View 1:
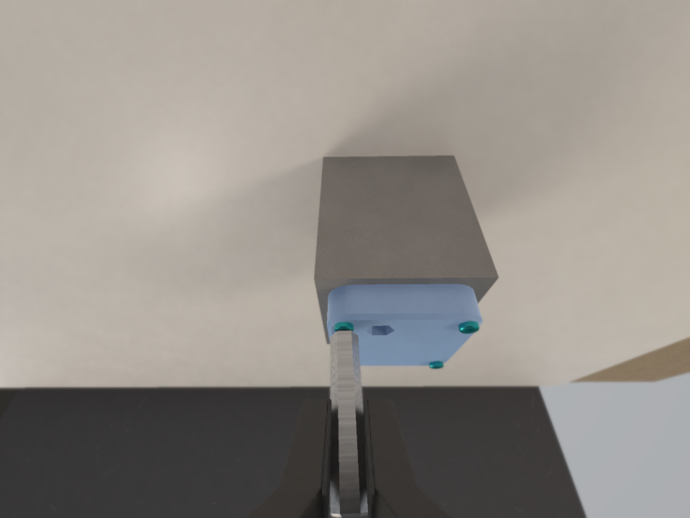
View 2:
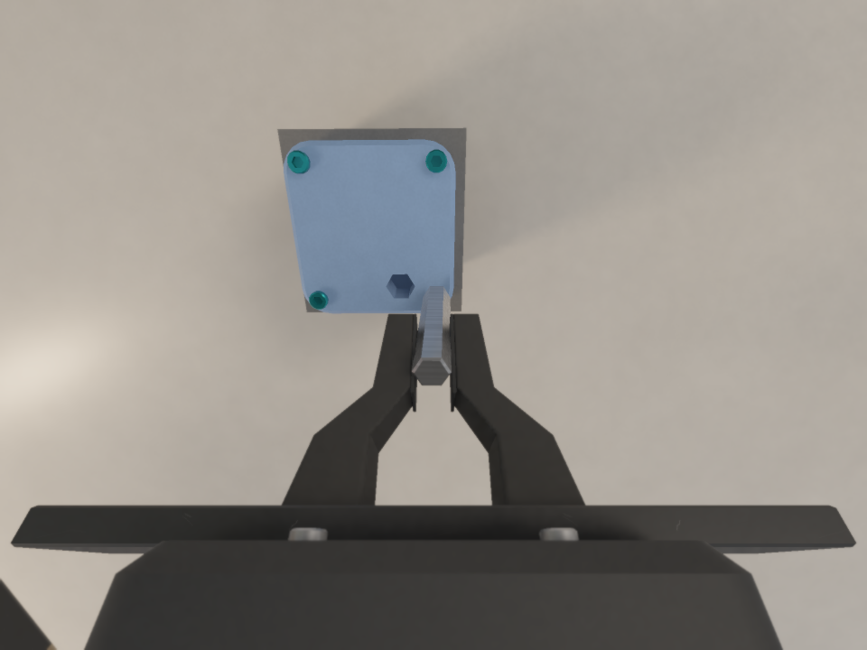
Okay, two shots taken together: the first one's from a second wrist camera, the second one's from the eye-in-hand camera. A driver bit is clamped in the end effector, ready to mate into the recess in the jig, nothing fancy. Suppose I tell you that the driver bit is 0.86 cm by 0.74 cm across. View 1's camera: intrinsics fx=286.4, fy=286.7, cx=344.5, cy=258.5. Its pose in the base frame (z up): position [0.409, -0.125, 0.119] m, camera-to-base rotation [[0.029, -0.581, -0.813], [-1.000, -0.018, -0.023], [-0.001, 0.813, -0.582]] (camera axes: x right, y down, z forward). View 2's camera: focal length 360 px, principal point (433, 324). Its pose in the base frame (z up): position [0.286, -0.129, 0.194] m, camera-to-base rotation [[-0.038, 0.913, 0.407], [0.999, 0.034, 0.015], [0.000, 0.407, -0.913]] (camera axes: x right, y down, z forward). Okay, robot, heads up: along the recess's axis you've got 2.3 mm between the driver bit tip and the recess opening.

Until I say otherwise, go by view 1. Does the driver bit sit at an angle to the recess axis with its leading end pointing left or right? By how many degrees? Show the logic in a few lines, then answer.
Leading end at (344, 334)
30 mm back along its center line: (348, 451)
If it were straight, that would be at (343, 452)
The difference has a component of 4.8 px right
At about 4.1 px/mm, that's 4.8 / 4.1 = 1.2 mm
Its tail end leans asin(1.2 / 30) = 2° that way, so its leading end points left
Answer: Left, 2°
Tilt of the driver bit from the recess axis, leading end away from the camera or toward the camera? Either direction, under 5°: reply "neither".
neither
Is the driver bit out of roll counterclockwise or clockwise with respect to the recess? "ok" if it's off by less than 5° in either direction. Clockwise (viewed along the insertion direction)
ok
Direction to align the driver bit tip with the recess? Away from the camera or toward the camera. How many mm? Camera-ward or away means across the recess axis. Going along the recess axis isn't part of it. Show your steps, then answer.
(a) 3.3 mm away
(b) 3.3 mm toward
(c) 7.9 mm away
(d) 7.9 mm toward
View 1: leading end at (344, 334), recess at (380, 330)
View 2: leading end at (436, 296), recess at (400, 286)
Let g be the gap along the axis, d the offset away from view 1's camera, and s the offset to the right in view 1
s ≈ -11.3 mm
In view 1 it looks 0.7 mm out along the axis: 0.93 g + 0.36 d + 0.02 s = 0.7
In view 2 it looks 0.0 mm out along the axis: 0.32 g - 0.89 d + 0.32 s = 0.0
Solving: g = 2.3 mm, d = -3.3 mm
Answer: a
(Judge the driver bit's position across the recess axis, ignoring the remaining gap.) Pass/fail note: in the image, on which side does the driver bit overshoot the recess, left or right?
Left
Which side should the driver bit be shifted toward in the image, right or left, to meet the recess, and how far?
Right, 11.3 mm
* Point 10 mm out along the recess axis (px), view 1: (382, 362)
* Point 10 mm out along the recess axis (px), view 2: (397, 297)
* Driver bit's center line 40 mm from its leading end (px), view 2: (431, 369)
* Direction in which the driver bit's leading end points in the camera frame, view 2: [0.04, -0.47, 0.88]
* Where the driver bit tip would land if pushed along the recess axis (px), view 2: (436, 294)
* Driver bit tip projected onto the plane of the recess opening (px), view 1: (344, 327)
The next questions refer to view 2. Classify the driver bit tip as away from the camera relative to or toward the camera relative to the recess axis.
Away
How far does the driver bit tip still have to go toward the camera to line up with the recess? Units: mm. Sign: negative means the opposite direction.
1.1
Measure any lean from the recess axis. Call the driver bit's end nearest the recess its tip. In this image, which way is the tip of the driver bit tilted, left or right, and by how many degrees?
Right, 2 degrees
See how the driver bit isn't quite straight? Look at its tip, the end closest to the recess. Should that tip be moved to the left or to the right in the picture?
Left
